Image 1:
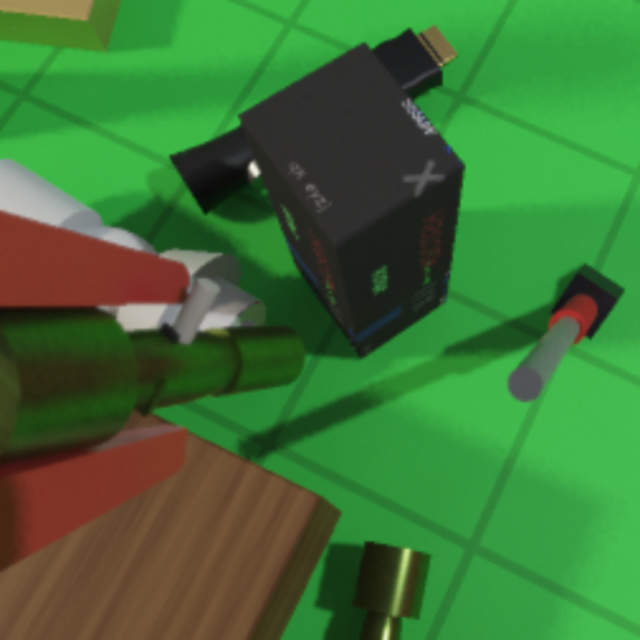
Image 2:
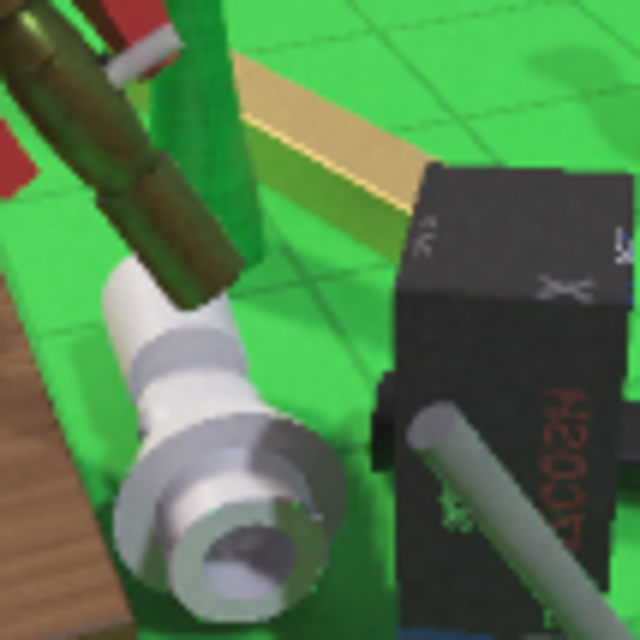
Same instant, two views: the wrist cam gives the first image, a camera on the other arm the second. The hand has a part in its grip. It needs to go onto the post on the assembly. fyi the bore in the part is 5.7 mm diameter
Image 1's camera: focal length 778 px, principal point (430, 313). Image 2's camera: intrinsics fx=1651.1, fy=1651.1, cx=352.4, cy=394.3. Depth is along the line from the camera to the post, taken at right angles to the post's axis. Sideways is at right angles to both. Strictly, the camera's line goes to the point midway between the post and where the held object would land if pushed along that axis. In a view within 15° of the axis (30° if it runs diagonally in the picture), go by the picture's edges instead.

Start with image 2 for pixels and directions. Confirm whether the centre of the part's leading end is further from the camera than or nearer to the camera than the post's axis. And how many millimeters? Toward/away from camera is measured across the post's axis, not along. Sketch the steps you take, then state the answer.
Image 2: leading end at (211, 286), post at (432, 425)
Image 1: leading end at (280, 355), post at (524, 384)
Let g be the gap along the axis, d the offset away from image 2's camera, and s the offset to the right in image 2
s ≈ -8.2 mm
In image 2 it looks 26.8 mm out along the axis: 0.8 g + 0.59 d + 0.02 s = 26.8
In image 1 it looks -32.2 mm across the axis (right is positive): -0.96 d - 0.28 s = -32.2
Solving: g = 7.2 mm, d = 35.9 mm
Answer: further, 35.9 mm
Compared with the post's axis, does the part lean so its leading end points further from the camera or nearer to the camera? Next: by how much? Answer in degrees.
nearer, 10°
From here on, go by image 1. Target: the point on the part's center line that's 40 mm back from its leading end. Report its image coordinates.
(58, 378)
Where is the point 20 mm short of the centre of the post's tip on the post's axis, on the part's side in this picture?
(498, 419)
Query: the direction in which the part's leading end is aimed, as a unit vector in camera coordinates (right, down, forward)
[0.42, -0.01, 0.91]
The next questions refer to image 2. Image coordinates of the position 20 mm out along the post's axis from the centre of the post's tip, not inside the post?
(316, 280)
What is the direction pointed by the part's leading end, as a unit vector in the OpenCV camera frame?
[0.54, 0.74, 0.40]
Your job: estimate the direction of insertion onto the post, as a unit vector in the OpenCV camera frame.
[0.53, 0.64, 0.56]
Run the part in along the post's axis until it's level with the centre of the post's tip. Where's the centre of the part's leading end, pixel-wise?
(248, 328)
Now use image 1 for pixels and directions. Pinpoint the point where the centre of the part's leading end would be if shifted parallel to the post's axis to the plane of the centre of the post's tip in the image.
(300, 347)
